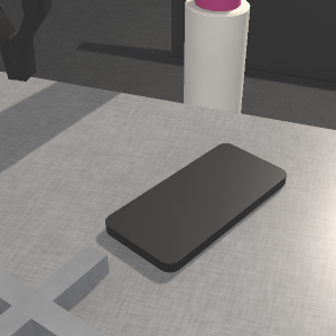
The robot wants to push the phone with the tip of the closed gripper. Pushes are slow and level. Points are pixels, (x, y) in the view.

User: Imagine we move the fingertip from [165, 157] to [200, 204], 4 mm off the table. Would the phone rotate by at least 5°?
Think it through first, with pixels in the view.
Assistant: In the view, it goes mostly down.
The center of mass is at [201, 199].
The push's line passes through the center of mass.
Pushing down, through the center of mass, slides it with almost no turn.
Answer: No
